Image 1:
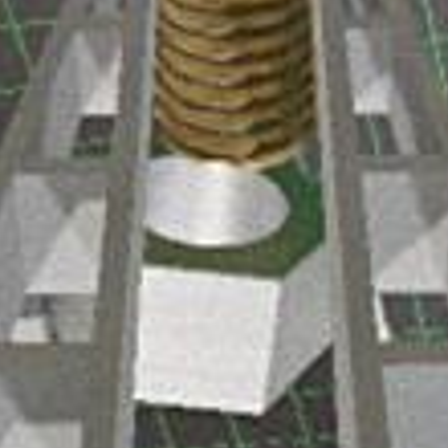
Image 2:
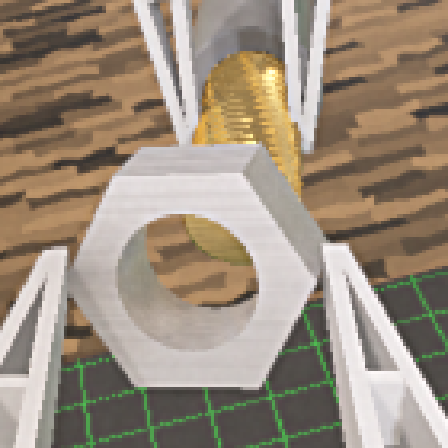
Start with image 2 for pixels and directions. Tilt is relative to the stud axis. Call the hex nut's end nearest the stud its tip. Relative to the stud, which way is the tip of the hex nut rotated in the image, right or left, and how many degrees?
Right, 9 degrees

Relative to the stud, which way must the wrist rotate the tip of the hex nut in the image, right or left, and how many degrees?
Left, 9 degrees

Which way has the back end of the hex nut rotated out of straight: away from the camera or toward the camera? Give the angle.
Toward the camera, 8°

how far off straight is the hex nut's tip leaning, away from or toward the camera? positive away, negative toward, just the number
+8°

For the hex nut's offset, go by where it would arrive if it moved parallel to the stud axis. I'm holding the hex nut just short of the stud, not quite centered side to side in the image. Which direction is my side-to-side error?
Leftward.

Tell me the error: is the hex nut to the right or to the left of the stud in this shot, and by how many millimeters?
To the left, 3.2 millimeters

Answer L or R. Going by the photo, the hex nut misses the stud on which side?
L
